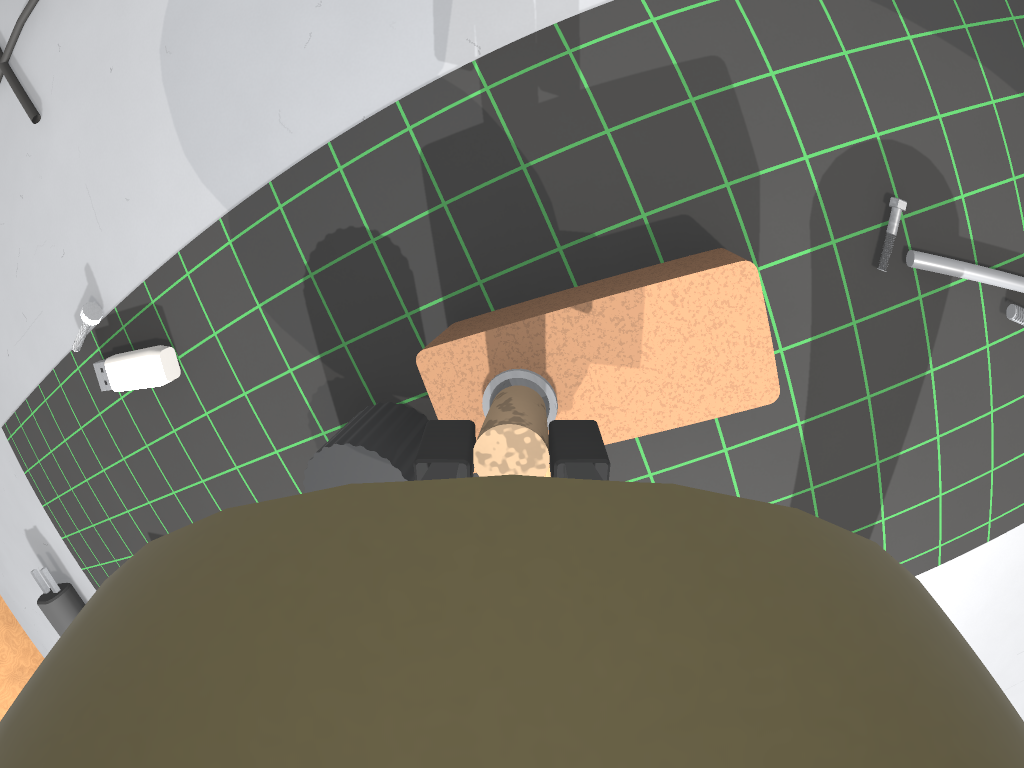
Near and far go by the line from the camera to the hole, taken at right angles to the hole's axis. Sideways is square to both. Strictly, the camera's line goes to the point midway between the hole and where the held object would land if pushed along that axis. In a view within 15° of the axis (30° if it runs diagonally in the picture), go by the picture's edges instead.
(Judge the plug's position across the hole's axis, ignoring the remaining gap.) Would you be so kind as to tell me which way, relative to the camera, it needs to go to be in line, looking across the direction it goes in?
Toward the camera
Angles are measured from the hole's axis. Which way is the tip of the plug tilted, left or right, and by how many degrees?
Left, 6 degrees
